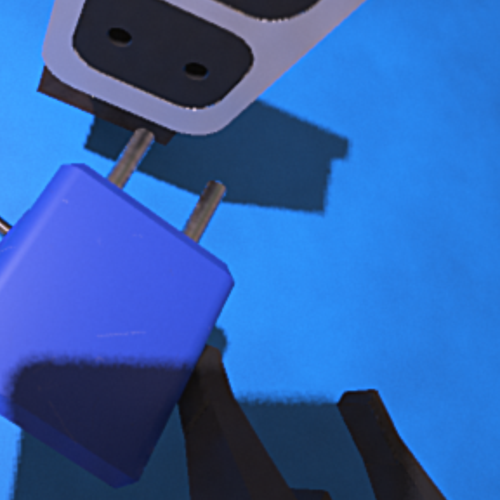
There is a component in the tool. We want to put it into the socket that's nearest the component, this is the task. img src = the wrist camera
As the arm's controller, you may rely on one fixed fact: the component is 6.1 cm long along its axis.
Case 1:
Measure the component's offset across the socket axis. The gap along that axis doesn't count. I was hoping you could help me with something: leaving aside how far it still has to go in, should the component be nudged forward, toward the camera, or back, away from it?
forward
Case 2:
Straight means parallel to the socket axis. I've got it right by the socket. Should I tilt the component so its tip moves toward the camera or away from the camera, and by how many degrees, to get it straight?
Tip toward the camera, 2°
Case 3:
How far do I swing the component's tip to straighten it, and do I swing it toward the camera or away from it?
2°, toward the camera
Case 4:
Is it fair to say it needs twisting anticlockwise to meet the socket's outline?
Yes
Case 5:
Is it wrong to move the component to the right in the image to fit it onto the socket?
Yes
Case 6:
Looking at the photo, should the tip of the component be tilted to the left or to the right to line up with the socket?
To the left.
